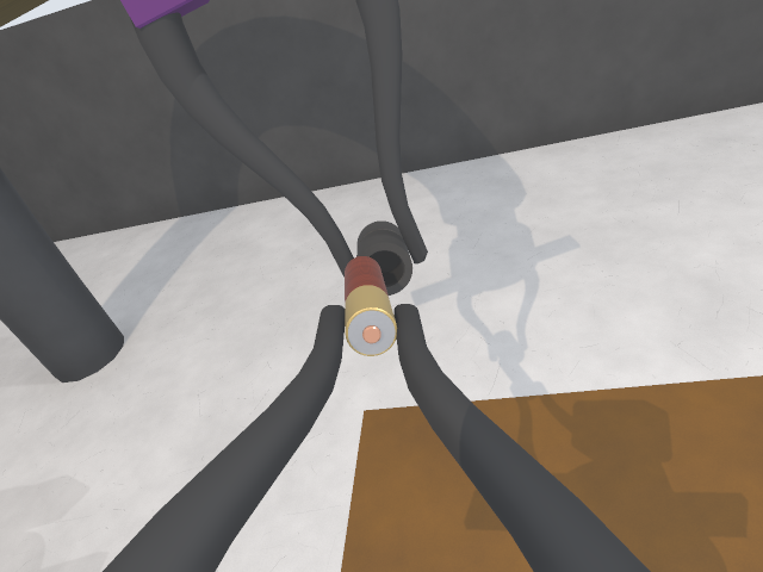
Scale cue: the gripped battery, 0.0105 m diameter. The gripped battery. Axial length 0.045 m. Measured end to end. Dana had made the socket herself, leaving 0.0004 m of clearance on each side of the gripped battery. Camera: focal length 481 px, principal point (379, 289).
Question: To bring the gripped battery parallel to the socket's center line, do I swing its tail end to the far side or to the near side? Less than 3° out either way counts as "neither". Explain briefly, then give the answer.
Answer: If it were straight, the gripped battery would be seen about 20° from end-on
It's seen about 16° from end-on
Its tail end leans 20 - 16 = 4° to the near side, so its tip points to the far side
=> far side

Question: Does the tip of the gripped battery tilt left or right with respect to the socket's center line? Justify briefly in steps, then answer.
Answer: Tip at (362, 273)
30 mm back along its center line: (368, 309)
If it were straight, that would be at (362, 317)
The difference has a component of 5.8 px right
At about 4.4 px/mm, that's 5.8 / 4.4 = 1.3 mm
Its tail end leans asin(1.3 / 30) = 2° that way, so its tip points left
=> left

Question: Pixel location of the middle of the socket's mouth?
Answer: (384, 269)

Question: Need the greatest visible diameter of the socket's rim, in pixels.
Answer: 39

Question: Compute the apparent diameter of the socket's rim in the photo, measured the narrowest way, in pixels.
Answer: 36

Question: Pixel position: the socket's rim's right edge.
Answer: (403, 268)

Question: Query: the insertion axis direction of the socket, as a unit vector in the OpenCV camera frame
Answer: [-0.03, -0.37, 0.93]

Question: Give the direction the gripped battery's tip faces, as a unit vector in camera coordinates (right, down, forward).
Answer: [-0.07, -0.30, 0.95]

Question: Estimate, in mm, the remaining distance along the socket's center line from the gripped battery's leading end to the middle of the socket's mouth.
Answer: 2.0 mm

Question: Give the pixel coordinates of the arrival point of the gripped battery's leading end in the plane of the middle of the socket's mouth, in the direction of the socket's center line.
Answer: (362, 271)

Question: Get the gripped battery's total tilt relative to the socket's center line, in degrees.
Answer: 5

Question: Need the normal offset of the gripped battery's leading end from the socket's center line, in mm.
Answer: 6.3
